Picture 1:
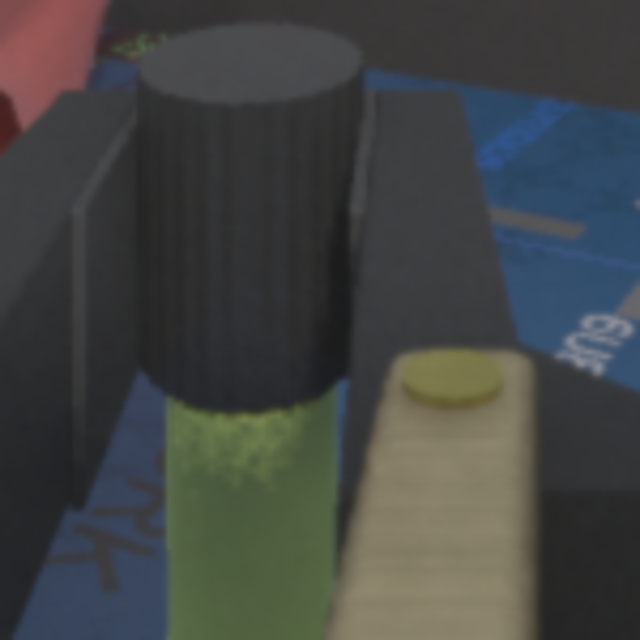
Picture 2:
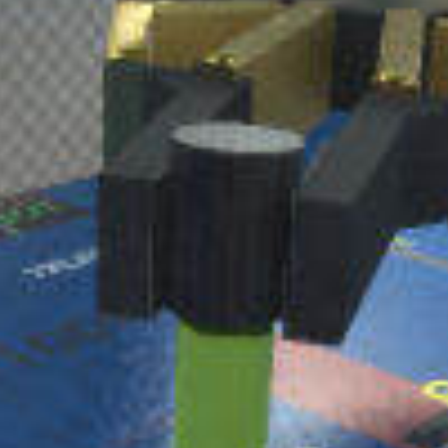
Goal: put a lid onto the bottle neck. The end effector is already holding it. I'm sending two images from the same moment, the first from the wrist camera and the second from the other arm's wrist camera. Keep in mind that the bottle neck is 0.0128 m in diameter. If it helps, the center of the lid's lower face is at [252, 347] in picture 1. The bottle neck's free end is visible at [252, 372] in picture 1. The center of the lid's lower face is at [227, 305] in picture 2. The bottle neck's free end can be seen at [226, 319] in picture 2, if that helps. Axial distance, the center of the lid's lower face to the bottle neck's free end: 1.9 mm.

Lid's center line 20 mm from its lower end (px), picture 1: [251, 89]
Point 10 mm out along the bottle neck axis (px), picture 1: [252, 241]
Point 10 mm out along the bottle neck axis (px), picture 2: [230, 246]
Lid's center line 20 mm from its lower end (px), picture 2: [237, 154]
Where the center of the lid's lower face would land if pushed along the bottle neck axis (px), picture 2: [227, 319]
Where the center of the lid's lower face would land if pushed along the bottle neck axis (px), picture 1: [252, 372]

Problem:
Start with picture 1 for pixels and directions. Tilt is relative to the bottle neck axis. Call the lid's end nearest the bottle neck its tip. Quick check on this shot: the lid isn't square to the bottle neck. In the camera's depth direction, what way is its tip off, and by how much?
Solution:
Away from the camera, 2.7°

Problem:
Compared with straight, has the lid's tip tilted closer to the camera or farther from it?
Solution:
Farther from the camera.

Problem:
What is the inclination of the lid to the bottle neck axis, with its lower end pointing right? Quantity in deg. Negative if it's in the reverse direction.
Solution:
0.1

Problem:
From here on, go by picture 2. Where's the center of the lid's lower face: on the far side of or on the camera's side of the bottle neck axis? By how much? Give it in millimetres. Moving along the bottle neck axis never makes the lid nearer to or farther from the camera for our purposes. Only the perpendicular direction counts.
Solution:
0 mm
